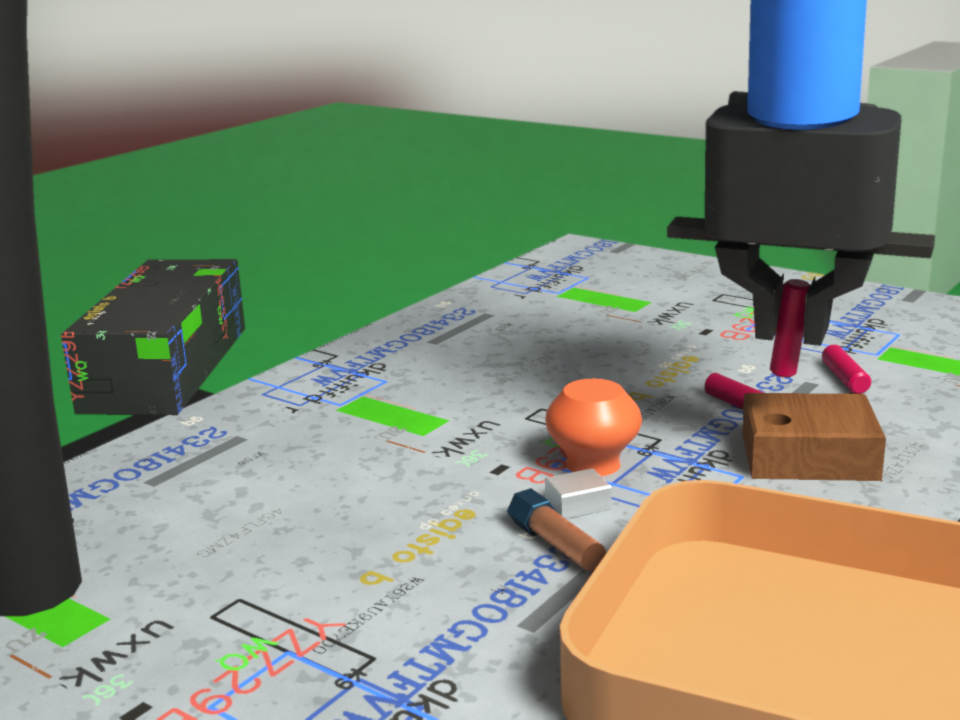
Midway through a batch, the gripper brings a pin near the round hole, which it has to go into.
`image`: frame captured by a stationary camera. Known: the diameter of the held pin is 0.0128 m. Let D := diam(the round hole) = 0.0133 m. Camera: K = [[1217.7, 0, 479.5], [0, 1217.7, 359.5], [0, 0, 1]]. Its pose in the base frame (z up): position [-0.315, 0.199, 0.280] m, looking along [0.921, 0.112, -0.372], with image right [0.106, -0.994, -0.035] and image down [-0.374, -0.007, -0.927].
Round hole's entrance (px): (777, 419)
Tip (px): (782, 373)
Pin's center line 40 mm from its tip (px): (796, 295)
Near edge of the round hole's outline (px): (777, 425)
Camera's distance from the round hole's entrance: 60.5 cm
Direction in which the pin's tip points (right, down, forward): [-0.06, 0.91, 0.41]
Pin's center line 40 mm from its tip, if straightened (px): (787, 293)

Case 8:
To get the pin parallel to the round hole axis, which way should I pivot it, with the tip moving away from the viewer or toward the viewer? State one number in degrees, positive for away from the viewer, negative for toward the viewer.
-1

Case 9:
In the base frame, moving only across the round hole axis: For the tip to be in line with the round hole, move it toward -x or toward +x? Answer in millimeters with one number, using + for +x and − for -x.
-3.4

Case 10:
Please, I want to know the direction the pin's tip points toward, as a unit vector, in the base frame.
[0.03, 0.10, -0.99]

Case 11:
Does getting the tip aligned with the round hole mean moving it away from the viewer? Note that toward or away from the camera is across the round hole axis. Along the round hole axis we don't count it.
No

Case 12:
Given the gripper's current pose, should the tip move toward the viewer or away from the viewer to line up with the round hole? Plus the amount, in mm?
Toward, 3.6 mm

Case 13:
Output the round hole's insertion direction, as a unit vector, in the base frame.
[0.00, 0.00, -1.00]
